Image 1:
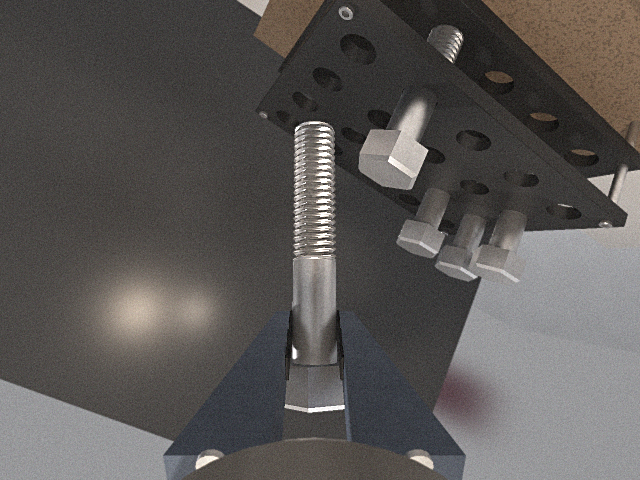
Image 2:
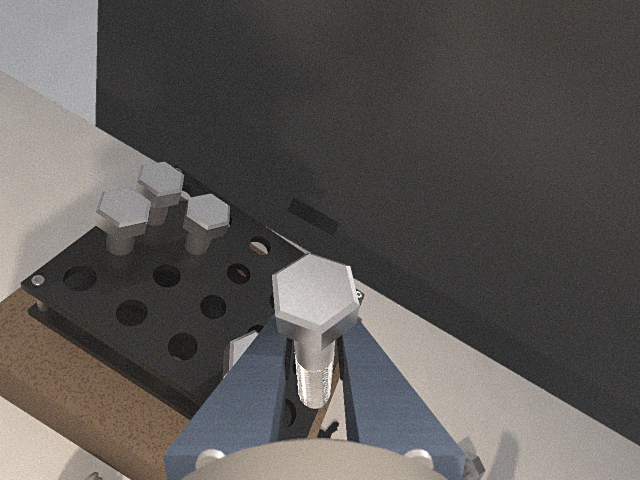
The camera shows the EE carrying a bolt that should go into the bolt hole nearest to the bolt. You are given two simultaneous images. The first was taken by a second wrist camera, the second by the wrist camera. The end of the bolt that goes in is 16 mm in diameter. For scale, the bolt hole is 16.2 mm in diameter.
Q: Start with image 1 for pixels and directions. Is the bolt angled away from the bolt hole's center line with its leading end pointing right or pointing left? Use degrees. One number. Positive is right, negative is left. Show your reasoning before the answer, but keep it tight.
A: Leading end at (314, 129)
50 mm back along its center line: (314, 256)
If it were straight, that would be at (256, 243)
The difference has a component of 56.8 px right
At about 2.73 px/mm, that's 56.8 / 2.73 = 20.8 mm
Its back end leans asin(20.8 / 50) = 25° that way, so its leading end points left
=> -25
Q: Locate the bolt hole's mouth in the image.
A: (358, 50)
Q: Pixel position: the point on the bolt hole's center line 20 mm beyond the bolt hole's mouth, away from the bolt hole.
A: (338, 89)
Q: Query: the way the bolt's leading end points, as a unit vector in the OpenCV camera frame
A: [0.00, -0.98, 0.21]
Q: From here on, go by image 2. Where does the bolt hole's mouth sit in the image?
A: (283, 412)
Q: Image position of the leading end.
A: (314, 392)
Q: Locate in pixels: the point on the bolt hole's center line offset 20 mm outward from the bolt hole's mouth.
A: (296, 404)
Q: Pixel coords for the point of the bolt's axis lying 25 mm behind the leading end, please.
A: (314, 375)
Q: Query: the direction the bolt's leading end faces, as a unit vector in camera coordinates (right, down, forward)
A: [0.00, 0.64, 0.77]
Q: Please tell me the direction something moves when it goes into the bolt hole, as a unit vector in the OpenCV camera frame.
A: [-0.42, 0.56, 0.71]
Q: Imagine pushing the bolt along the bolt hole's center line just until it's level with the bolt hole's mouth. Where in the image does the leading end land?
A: (285, 411)
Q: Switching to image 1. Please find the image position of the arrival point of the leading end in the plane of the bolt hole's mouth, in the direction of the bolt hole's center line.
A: (355, 50)
